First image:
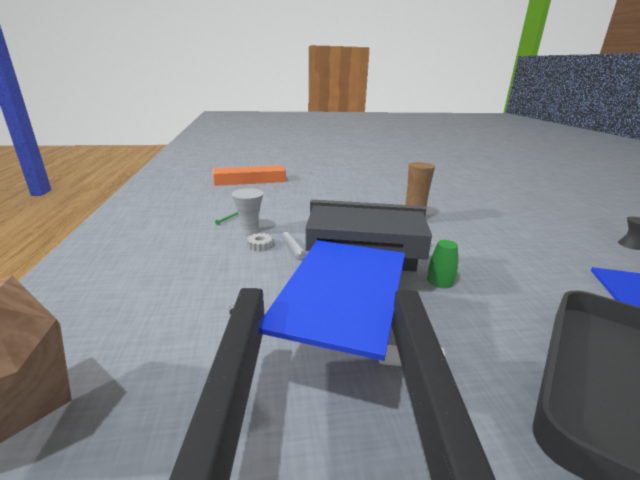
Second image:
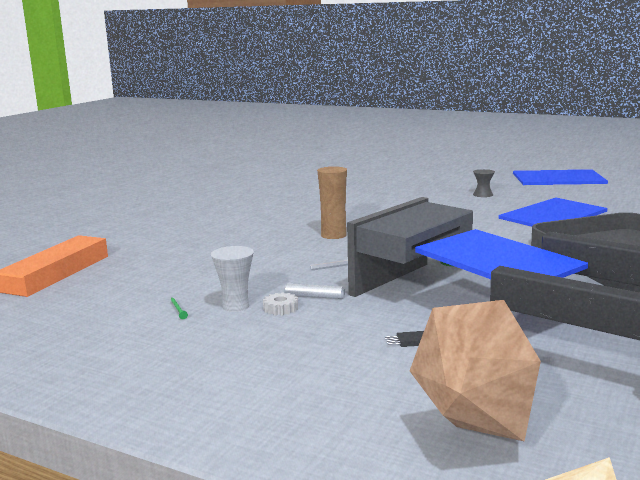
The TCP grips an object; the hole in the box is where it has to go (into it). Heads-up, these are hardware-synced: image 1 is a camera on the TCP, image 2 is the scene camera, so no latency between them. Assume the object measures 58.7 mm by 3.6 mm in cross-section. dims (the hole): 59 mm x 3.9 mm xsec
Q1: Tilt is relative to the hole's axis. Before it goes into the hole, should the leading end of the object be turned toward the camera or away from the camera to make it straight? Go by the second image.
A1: toward

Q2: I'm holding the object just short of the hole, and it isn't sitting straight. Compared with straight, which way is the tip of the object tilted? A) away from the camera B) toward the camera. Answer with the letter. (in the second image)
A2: A

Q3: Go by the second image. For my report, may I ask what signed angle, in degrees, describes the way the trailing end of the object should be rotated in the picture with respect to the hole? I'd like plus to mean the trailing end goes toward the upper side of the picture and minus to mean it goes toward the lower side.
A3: +4°

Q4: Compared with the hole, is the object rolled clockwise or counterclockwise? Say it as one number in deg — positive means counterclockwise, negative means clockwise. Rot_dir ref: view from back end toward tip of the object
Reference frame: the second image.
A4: 1

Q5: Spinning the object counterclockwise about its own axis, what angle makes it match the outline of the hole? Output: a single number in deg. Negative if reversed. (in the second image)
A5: -1

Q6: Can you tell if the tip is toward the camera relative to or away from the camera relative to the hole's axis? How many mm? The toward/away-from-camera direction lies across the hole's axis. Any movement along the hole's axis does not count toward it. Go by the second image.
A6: 0 mm

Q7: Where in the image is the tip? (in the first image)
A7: [359, 248]

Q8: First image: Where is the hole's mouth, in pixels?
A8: [359, 243]

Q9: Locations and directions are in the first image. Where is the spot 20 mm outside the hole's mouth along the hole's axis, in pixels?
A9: [359, 257]

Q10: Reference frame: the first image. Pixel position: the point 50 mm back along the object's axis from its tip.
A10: [341, 289]

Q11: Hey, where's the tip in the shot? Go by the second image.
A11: [446, 240]

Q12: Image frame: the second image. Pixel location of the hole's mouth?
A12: [436, 238]

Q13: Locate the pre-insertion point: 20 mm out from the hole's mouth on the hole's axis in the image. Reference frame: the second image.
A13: [460, 243]

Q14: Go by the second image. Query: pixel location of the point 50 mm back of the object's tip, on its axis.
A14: [501, 258]

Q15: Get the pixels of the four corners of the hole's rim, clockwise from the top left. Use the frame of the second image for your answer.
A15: [411, 245], [460, 225], [459, 230], [411, 251]

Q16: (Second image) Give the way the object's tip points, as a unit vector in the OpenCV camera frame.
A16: [-0.59, -0.24, 0.77]

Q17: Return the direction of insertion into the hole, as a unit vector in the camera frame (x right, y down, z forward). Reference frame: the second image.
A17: [-0.73, -0.19, 0.66]

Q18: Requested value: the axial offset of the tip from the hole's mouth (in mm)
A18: 8 mm

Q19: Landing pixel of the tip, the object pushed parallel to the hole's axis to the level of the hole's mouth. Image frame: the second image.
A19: [436, 238]

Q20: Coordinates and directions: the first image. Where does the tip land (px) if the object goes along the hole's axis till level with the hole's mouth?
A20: [359, 243]
